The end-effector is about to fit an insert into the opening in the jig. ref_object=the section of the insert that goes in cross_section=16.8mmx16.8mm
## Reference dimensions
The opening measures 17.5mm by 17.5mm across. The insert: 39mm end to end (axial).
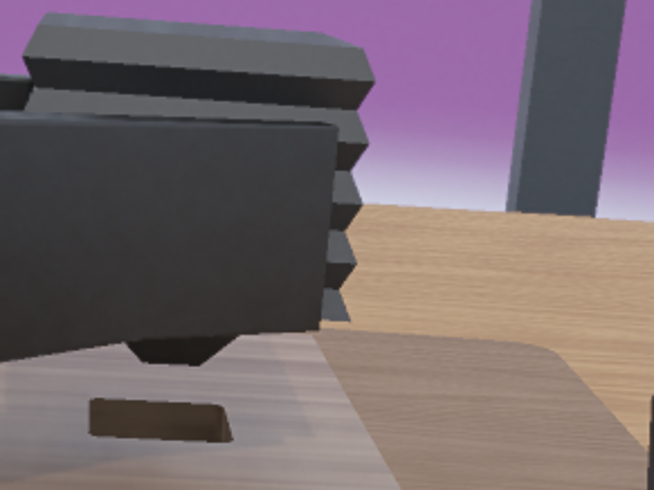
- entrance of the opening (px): (158, 419)
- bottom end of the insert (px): (170, 357)
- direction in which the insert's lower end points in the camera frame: [-0.07, 0.95, 0.29]
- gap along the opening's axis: 0.0087 m
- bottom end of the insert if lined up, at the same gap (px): (163, 351)
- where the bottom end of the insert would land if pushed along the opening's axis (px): (165, 426)
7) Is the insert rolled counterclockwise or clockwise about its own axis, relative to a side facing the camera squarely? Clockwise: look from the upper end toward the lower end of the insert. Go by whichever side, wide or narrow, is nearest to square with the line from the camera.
counterclockwise
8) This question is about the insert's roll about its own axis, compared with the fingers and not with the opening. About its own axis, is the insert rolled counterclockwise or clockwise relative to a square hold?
clockwise
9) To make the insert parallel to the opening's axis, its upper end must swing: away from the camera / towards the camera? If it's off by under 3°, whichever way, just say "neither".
neither
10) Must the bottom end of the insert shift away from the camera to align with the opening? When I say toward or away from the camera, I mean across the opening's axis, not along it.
yes
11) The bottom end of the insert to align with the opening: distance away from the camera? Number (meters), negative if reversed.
0.0029
